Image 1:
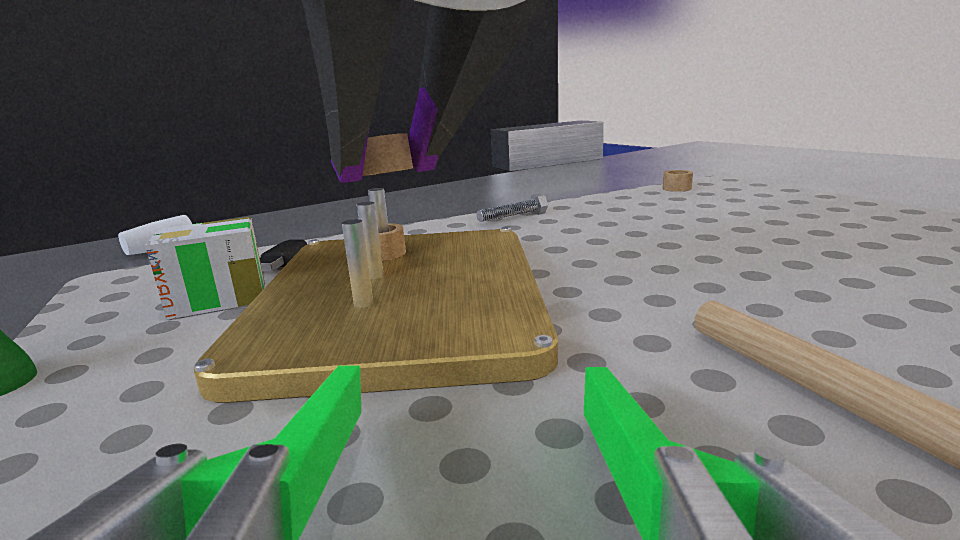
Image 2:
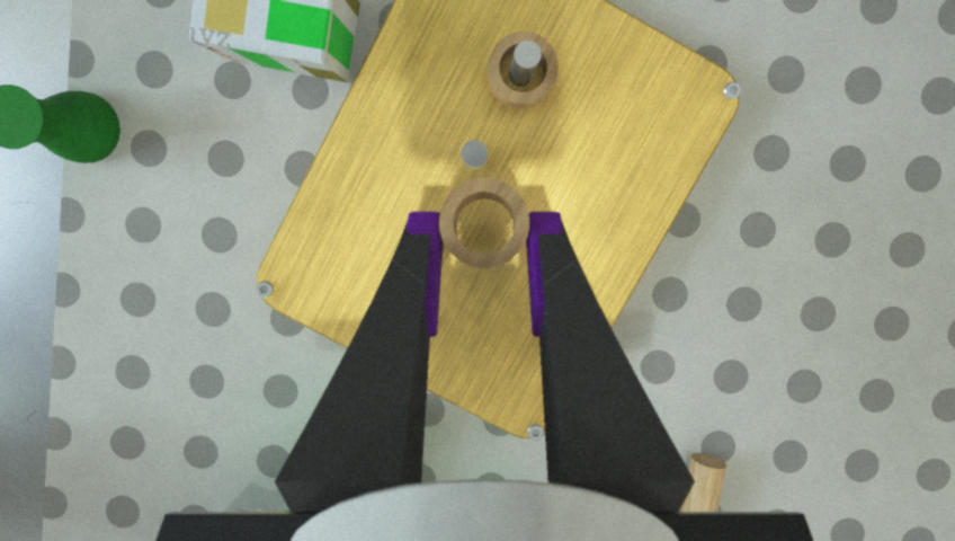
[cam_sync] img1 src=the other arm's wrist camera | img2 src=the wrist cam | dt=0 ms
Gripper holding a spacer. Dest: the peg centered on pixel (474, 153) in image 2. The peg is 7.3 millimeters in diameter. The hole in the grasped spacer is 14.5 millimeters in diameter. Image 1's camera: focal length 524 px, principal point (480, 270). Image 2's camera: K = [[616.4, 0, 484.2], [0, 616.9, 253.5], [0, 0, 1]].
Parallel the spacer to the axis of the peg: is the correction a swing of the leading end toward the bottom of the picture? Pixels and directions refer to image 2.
no
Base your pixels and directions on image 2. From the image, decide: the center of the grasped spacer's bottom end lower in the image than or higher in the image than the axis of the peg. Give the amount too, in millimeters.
lower, 19 mm
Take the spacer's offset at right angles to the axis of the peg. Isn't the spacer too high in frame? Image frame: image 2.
No
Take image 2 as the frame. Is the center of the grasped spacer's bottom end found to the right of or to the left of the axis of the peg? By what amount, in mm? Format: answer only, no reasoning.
right, 3 mm
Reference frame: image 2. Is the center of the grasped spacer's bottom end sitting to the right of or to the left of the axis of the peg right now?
right
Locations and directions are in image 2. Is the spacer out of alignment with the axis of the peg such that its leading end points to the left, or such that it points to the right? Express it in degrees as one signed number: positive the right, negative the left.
1
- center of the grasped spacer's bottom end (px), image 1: (385, 172)
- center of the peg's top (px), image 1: (365, 203)
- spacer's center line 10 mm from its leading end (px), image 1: (380, 145)
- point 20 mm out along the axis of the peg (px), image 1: (359, 154)
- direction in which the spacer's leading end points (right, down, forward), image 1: [0.15, 0.97, 0.21]
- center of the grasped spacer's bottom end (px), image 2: (484, 227)
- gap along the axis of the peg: 15 mm
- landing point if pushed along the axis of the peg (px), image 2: (484, 223)
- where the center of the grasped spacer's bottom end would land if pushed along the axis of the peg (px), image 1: (389, 210)
